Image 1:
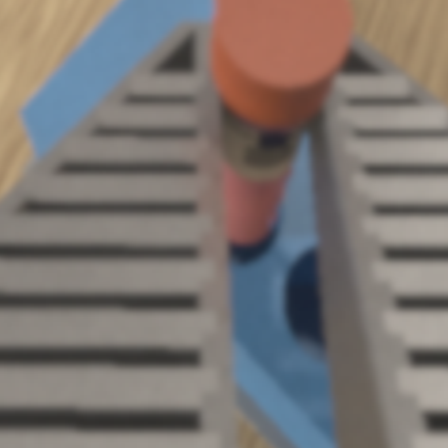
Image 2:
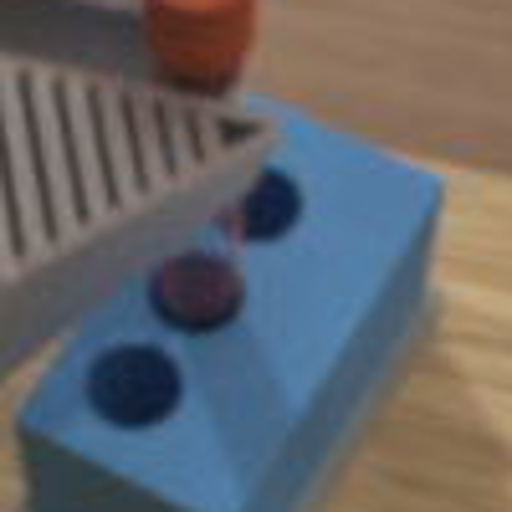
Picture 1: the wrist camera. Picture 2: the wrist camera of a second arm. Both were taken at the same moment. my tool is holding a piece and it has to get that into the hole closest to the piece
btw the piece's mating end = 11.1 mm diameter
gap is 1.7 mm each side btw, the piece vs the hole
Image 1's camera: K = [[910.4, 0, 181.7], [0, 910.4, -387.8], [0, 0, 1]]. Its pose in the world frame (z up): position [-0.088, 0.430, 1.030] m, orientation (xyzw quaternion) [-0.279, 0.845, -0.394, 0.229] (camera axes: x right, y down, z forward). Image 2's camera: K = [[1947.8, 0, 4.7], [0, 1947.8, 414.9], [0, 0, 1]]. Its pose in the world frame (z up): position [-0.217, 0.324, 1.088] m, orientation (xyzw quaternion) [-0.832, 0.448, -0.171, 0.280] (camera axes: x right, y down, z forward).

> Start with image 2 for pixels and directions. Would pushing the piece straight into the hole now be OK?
Yes. It's lined up and straight, so slide it straight in.
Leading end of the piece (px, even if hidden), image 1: (241, 201)
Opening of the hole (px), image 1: (235, 208)
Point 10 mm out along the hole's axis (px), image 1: (238, 191)
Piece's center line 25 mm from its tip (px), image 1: (252, 154)
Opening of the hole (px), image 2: (195, 292)
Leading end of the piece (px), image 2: (199, 288)
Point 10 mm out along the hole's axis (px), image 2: (195, 257)
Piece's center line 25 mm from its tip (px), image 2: (199, 194)
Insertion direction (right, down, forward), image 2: [0.09, 0.45, 0.89]
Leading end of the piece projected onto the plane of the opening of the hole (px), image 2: (199, 296)
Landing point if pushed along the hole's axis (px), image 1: (241, 205)
